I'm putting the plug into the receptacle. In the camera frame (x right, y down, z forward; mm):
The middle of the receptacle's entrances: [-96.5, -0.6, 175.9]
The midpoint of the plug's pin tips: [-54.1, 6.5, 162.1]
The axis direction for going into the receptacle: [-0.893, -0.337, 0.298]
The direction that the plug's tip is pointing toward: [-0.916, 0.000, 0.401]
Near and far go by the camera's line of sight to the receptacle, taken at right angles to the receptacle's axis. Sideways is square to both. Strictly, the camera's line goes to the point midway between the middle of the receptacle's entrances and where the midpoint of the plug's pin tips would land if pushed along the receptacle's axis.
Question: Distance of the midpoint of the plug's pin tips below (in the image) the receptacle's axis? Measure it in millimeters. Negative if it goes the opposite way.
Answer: -8
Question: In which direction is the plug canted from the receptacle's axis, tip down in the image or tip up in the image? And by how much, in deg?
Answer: Down, 17°
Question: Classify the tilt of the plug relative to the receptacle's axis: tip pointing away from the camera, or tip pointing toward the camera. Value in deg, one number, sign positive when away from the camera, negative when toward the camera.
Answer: 11
